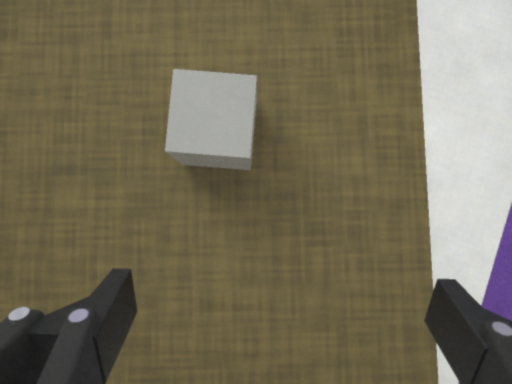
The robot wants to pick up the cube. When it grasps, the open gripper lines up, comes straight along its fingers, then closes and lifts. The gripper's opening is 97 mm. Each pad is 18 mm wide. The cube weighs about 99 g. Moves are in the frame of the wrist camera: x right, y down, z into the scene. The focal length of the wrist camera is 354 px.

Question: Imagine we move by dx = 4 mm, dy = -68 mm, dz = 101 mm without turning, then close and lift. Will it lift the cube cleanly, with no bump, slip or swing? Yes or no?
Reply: No

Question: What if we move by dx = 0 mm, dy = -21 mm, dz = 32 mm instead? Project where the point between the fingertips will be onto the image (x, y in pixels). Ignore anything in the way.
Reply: (276, 224)

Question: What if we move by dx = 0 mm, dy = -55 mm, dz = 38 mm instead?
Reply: (276, 143)

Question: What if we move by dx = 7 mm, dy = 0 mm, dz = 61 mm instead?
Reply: (288, 260)

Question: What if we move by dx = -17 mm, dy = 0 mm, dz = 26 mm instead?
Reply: (235, 276)
